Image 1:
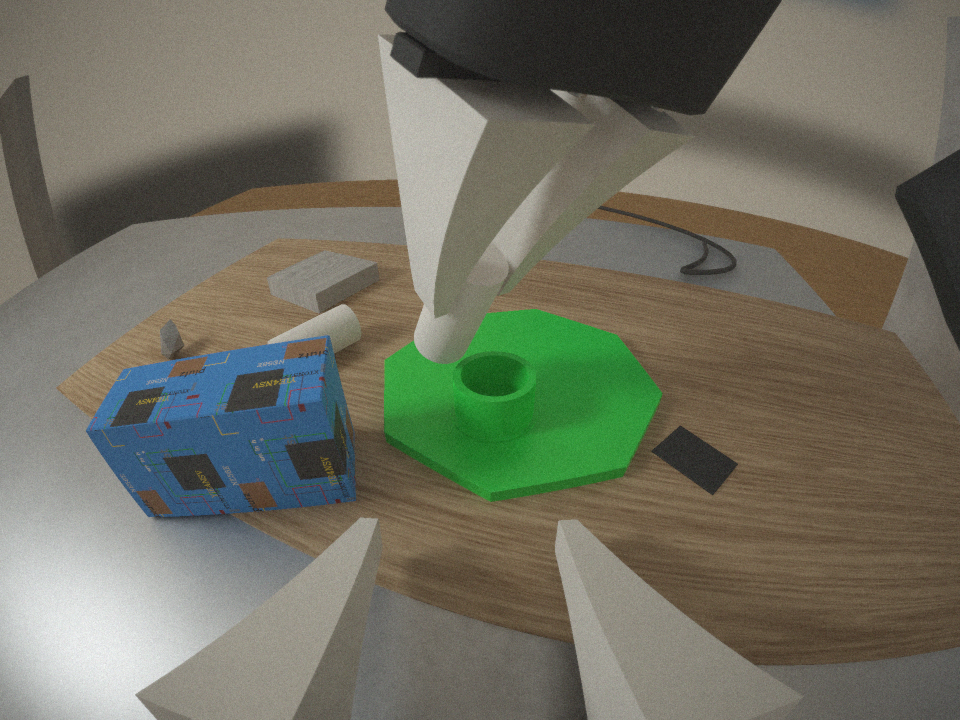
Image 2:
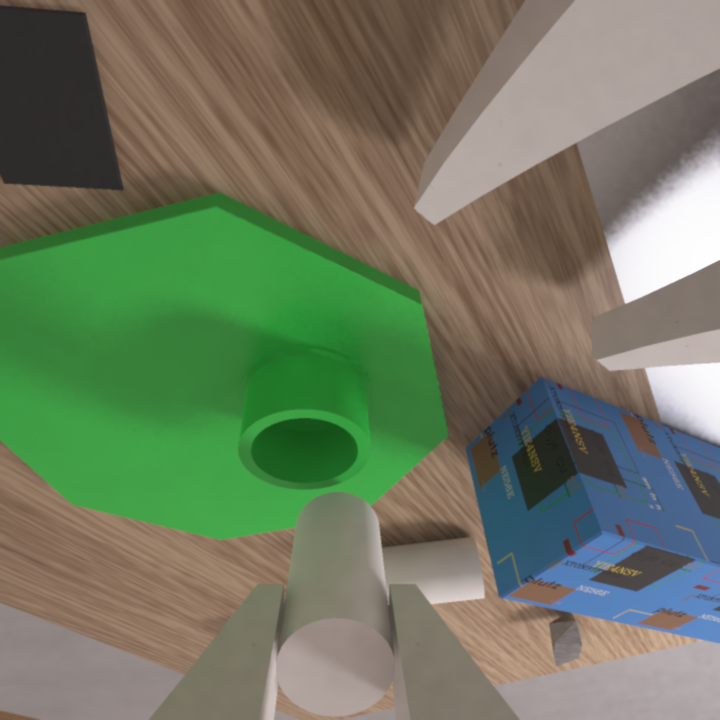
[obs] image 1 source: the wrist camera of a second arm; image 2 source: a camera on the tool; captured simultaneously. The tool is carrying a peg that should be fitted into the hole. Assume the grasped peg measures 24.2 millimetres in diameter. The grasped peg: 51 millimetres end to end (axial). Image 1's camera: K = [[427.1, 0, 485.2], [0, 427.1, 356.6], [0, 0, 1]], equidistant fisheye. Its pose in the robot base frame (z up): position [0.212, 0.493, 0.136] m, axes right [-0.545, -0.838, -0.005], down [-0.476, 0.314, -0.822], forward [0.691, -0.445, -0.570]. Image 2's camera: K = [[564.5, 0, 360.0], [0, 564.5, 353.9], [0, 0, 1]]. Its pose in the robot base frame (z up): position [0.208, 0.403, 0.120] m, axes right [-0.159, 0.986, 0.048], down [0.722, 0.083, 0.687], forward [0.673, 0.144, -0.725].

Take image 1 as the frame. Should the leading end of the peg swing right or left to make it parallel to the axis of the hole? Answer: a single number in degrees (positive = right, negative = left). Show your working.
Leading end at [440, 340]
30 mm back along its center line: [459, 297]
If it were straight, that would be at [436, 277]
The difference has a component of 23.5 px right
At about 2.53 px/mm, that's 23.5 / 2.53 = 9.3 mm
Its back end leans asin(9.3 / 30) = 18° that way, so its leading end points left
Answer: 18
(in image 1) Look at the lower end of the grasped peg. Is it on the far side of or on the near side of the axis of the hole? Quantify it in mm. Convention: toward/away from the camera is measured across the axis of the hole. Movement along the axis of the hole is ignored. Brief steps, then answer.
Image 1: leading end at [440, 340], hole at [494, 374]
Image 2: leading end at [337, 529], hole at [304, 452]
Let g be the gap along the axis, d the offset away from image 1's camera, and s the offset to the right in image 1
s ≈ -22.5 mm
In image 1 it looks 14.8 mm out along the axis: 0.8 g + 0.6 d + 0.05 s = 14.8
In image 2 it looks 10.1 mm across the axis (right is positive): -0.56 d - 0.83 s = 10.1
Solving: g = 8.4 mm, d = 15.3 mm
Answer: 15.3 mm to the far side
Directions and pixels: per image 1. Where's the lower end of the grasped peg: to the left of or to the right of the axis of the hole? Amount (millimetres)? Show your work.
Leading end at [440, 340], hole at [494, 374]
Gap along the axis ≈ 8.3 mm
Pushed straight in, it lands at [442, 355]
Its miss has a component of 51.8 px left
Scale that way ≈ 2.3 px/mm
Offset = 51.8 / 2.3 = 22.5 mm
Answer: 22.5 mm left
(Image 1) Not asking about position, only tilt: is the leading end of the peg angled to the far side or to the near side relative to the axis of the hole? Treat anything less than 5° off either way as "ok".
Far side
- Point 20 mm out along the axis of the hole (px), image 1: [494, 334]
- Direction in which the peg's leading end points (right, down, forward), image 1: [-0.32, 0.52, 0.79]
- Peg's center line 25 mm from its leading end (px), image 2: [336, 585]
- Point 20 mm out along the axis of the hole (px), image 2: [302, 519]
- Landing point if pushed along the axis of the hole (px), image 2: [337, 504]
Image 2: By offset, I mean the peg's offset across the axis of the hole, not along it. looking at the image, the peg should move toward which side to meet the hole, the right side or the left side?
the left side
